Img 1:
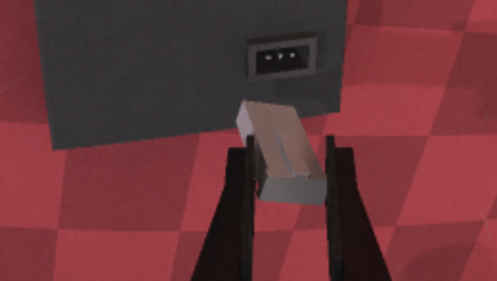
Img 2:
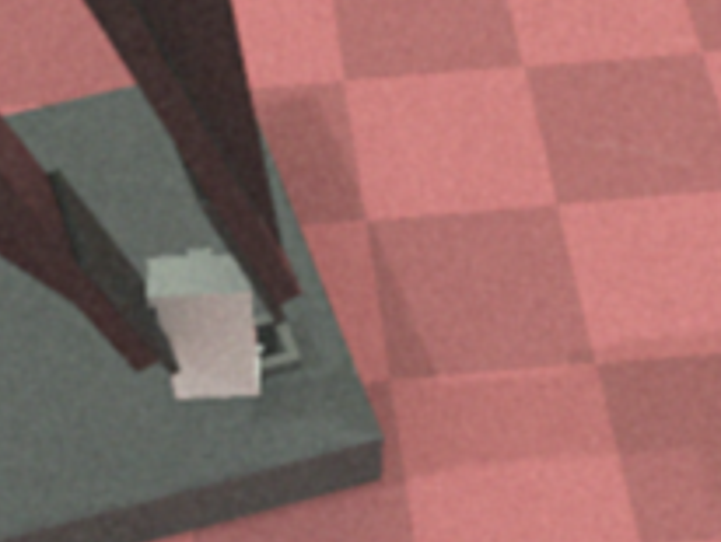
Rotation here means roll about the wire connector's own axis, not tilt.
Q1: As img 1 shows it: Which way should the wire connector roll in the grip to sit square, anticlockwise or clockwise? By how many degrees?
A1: Anticlockwise, 17.8 deg
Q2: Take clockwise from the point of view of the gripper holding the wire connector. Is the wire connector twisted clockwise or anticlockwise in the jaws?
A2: Clockwise
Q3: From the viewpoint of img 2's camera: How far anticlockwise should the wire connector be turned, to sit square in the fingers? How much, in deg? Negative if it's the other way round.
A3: 17.8
